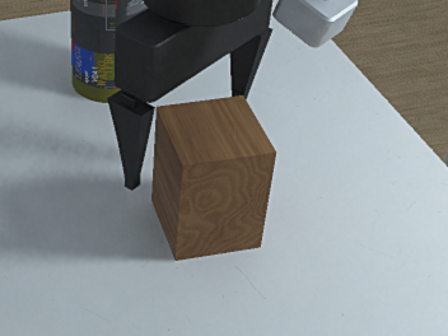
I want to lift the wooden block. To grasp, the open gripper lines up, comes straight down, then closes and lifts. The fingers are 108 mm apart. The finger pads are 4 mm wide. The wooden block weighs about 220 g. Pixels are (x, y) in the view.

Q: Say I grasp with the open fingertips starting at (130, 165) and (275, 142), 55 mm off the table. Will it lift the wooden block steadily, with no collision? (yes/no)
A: yes
